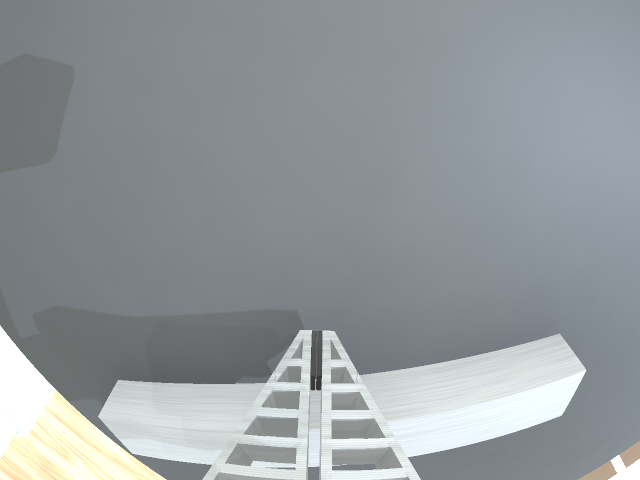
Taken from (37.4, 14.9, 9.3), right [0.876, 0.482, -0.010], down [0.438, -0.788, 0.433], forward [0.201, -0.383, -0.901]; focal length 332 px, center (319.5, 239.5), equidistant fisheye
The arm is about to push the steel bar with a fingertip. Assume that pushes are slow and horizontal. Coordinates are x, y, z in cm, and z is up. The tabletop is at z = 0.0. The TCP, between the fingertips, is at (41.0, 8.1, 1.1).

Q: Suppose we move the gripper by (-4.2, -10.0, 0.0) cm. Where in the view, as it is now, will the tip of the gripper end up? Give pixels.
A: (152, 422)

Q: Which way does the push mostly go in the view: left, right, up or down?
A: left

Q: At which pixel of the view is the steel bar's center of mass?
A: (334, 424)

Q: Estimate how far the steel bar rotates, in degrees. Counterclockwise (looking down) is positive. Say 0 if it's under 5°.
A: 14
